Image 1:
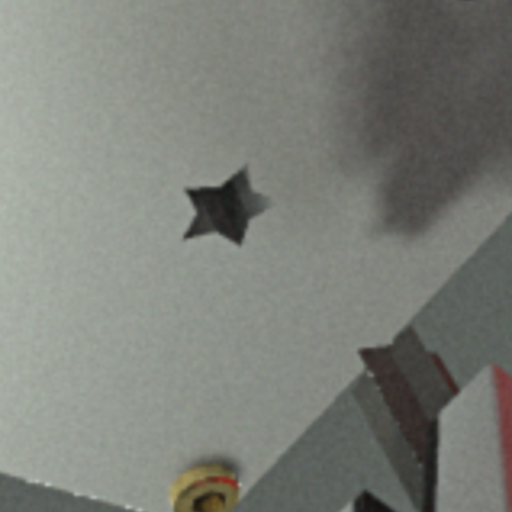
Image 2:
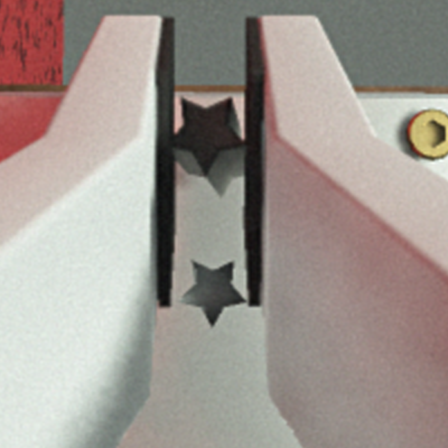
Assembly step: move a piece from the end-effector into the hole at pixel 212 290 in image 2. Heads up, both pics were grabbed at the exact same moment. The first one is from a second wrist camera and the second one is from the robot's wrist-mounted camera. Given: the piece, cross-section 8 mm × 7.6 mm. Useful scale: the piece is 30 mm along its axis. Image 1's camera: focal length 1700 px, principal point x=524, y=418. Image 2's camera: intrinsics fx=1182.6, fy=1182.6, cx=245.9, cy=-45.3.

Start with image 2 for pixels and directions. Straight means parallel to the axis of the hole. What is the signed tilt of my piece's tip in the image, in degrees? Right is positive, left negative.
2°
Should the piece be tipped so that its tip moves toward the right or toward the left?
Its tip should move toward the left.
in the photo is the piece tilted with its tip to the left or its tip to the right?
right
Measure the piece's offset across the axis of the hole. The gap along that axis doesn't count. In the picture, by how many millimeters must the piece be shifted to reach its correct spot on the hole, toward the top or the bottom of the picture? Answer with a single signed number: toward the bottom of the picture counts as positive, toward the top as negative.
+14.7 mm
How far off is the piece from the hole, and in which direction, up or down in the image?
14.7 mm up
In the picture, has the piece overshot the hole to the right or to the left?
It has overshot to the right.
